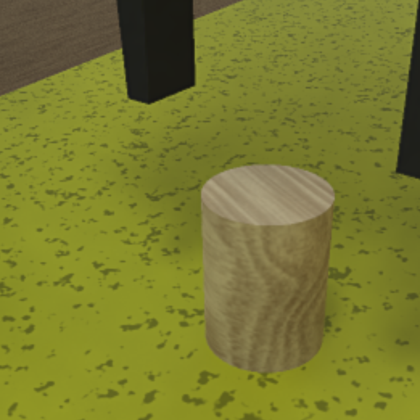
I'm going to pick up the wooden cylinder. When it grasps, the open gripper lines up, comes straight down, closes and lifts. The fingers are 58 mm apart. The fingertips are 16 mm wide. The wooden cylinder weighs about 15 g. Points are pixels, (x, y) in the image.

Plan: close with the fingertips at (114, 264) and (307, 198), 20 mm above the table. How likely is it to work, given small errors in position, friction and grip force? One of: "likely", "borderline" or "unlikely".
unlikely
